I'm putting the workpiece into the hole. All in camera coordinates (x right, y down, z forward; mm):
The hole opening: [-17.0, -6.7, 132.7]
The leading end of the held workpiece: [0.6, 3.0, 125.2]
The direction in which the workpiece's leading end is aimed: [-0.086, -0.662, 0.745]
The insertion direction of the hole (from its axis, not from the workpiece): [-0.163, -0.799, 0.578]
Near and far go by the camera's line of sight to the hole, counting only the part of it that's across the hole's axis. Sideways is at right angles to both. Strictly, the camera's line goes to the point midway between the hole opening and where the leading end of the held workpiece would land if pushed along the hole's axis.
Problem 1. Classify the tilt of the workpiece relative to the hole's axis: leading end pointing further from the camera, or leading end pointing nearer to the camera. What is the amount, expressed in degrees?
13 deg further
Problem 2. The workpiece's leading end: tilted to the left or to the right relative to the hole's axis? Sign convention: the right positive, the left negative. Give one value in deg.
4
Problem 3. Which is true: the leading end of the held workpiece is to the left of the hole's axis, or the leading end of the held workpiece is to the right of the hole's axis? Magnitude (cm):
1.5 cm right
